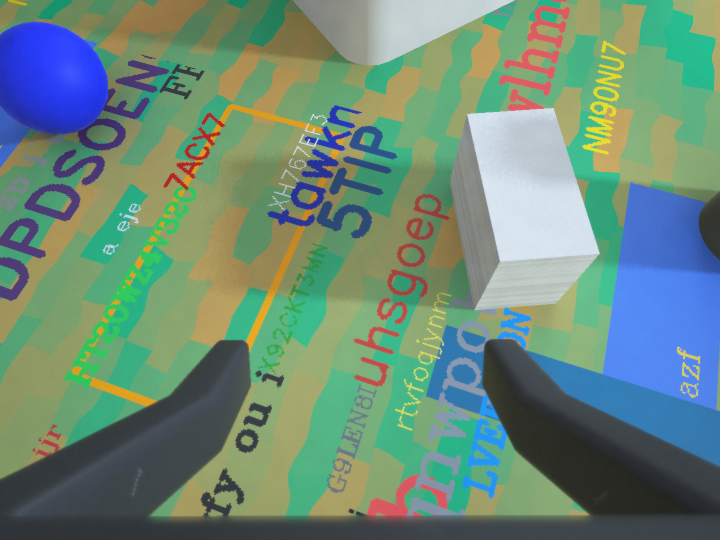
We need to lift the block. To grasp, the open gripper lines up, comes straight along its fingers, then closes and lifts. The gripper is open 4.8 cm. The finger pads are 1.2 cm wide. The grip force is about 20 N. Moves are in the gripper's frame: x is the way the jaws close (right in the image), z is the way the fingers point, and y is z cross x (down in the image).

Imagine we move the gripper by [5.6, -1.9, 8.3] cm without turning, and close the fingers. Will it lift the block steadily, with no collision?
Yes.

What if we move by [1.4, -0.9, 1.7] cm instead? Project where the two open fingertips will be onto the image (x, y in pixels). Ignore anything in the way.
[320, 299] and [526, 298]

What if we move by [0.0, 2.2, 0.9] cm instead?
[263, 438] and [469, 437]

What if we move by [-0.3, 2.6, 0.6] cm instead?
[248, 460] and [457, 459]

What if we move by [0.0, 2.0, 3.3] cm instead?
[278, 382] and [452, 381]

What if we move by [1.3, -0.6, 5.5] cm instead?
[329, 272] and [486, 271]

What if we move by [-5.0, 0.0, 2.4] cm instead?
[71, 325] and [262, 324]

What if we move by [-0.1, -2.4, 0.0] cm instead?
[238, 253] and [485, 252]
